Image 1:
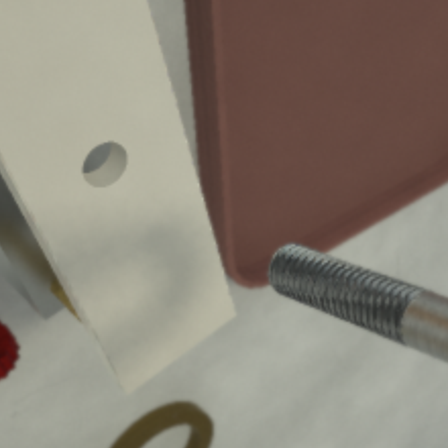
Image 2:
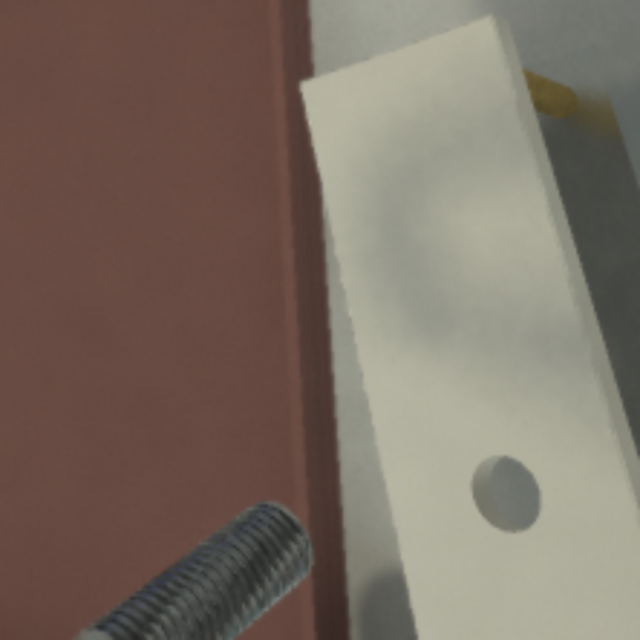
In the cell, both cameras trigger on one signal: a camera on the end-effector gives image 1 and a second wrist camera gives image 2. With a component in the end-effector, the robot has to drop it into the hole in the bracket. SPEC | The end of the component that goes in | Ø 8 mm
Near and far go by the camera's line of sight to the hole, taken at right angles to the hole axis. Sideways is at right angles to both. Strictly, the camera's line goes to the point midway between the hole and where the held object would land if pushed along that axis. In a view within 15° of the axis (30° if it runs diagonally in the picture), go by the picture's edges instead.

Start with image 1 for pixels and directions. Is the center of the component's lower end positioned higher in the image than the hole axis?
yes
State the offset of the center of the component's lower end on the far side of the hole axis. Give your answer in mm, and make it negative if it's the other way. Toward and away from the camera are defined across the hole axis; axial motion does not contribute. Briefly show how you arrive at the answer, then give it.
Image 1: leading end at (287, 268), hole at (105, 165)
Image 2: leading end at (280, 539), hole at (505, 493)
Let g be the gap along the axis, d the offset away from image 1's camera, and s the offset downward in image 1
s ≈ -6.0 mm
In image 1 it looks 27.7 mm out along the axis: 0.7 g + 0.71 d + 0.02 s = 27.7
In image 2 it looks 1.4 mm across the axis (down is positive): -0.93 d - 0.36 s = 1.4
Solving: g = 38.9 mm, d = 0.8 mm
Answer: +0.8
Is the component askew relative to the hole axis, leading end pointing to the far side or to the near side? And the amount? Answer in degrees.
15° to the far side
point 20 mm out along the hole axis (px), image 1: (179, 229)
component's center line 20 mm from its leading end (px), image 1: (386, 306)
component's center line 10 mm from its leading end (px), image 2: (220, 586)
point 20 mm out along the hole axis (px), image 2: (422, 504)
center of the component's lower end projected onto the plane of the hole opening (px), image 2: (462, 512)
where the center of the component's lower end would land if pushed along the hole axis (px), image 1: (132, 139)
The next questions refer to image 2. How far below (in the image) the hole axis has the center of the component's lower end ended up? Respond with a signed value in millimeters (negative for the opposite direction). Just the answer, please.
+1.3
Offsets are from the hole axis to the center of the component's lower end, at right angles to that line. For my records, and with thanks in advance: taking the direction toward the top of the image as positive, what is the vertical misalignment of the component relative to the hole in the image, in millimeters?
-1.3 mm
